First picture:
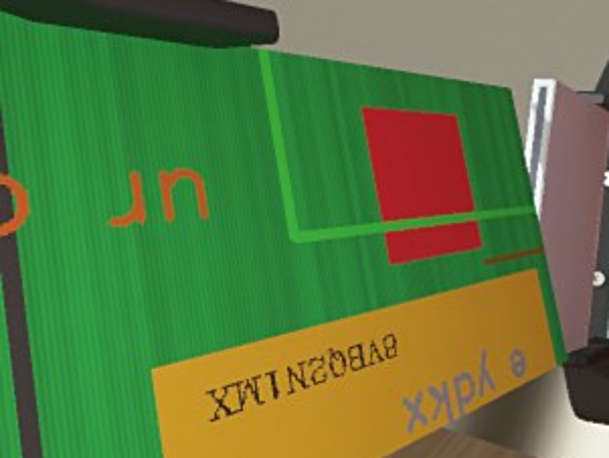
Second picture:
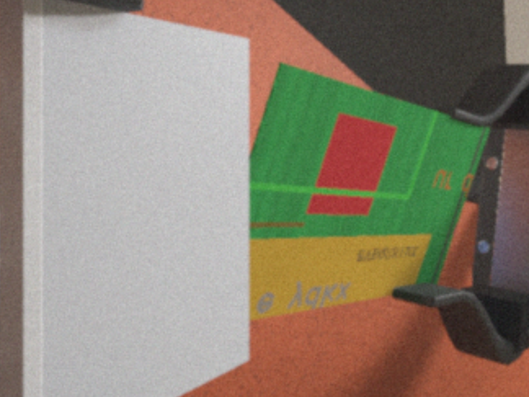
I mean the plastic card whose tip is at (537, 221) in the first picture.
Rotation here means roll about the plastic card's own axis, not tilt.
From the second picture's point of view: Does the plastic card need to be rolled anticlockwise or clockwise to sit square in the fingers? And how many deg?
15 deg anticlockwise

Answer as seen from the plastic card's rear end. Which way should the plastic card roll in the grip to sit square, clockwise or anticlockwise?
Clockwise
